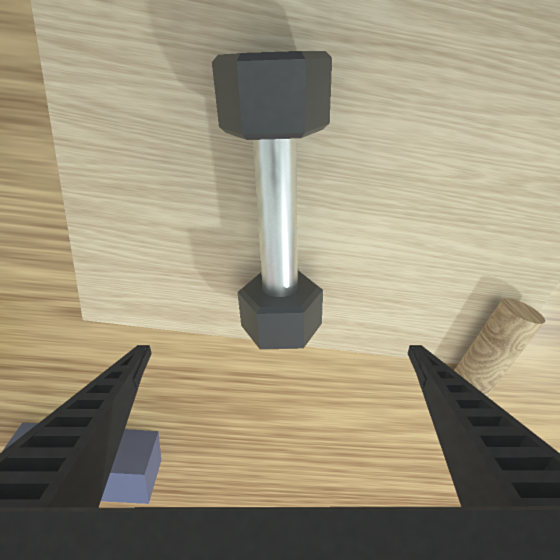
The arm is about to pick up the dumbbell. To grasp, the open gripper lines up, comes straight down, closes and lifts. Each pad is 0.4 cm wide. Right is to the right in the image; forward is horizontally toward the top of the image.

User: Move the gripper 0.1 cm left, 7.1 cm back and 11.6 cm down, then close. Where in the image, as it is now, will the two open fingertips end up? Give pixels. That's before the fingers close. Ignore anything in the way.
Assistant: (215, 312) and (339, 312)

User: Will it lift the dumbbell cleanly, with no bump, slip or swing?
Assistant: No

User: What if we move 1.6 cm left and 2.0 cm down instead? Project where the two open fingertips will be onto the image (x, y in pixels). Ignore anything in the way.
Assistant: (125, 315) and (352, 315)

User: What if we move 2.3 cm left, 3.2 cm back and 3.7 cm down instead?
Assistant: (139, 346) and (326, 346)

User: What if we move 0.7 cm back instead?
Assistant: (154, 363) and (404, 363)

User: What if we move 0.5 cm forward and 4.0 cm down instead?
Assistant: (176, 277) and (382, 277)
